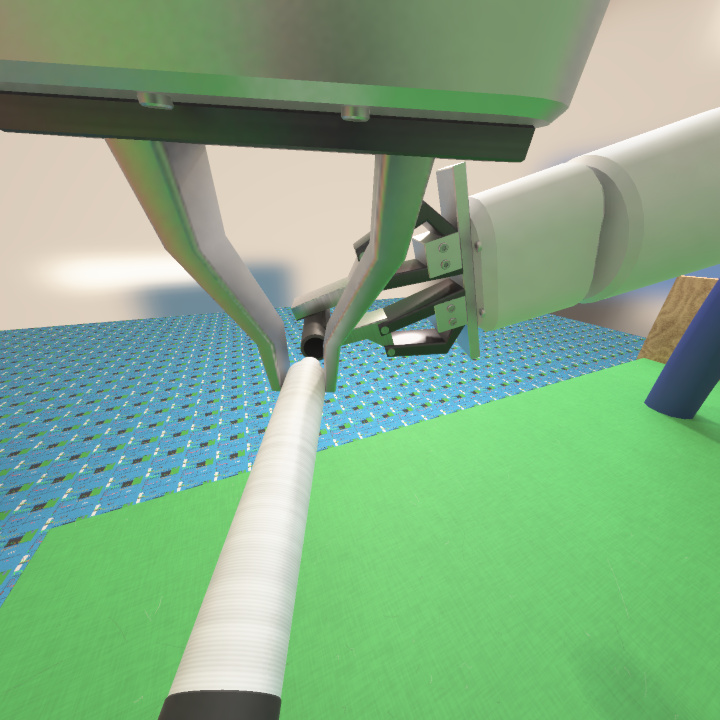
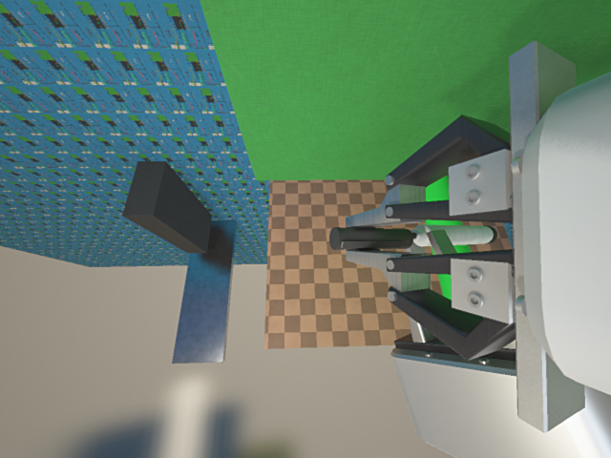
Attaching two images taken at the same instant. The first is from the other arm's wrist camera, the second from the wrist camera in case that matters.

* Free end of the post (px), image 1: (311, 359)
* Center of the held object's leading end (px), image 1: (315, 348)
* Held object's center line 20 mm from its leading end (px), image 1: (316, 331)
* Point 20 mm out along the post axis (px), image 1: (317, 338)
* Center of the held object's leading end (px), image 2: (405, 238)
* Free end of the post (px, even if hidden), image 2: (408, 235)
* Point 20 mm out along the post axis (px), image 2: (388, 235)
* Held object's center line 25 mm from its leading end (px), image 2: (375, 238)
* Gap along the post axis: 5.4 mm
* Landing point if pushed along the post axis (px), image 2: (411, 238)
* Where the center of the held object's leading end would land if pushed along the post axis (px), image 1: (314, 354)

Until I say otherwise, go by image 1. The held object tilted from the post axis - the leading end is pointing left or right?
Right

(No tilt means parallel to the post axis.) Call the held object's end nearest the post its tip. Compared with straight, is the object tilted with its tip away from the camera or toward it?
It's tilted with its tip toward the camera.

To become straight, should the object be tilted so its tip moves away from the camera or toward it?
It should be tilted so its tip moves away from the camera.

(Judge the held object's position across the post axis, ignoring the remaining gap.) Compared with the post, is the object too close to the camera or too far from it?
Too close
